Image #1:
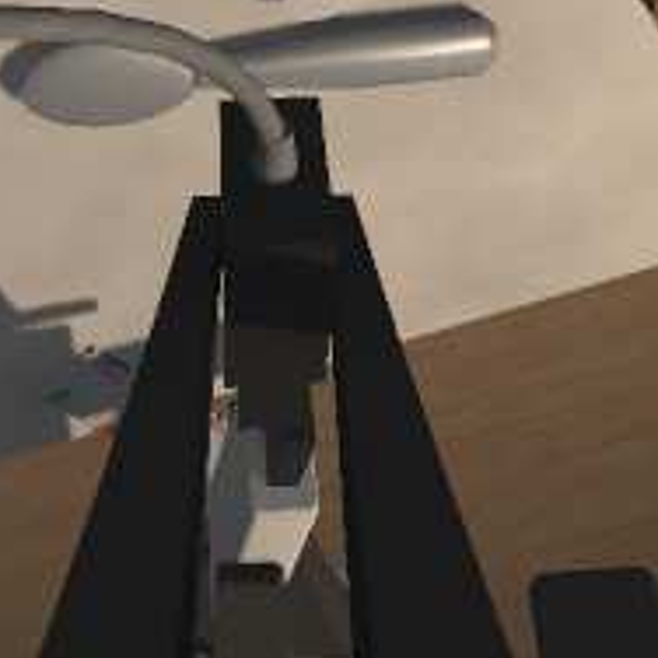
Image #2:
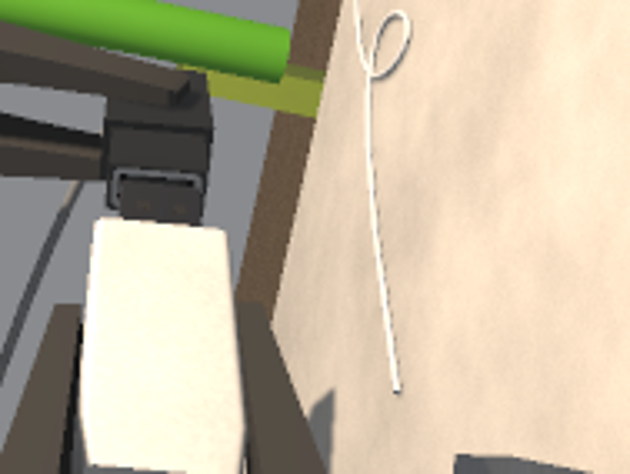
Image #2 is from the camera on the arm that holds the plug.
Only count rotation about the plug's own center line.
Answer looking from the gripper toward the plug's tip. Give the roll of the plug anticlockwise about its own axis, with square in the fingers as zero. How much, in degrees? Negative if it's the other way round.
-7
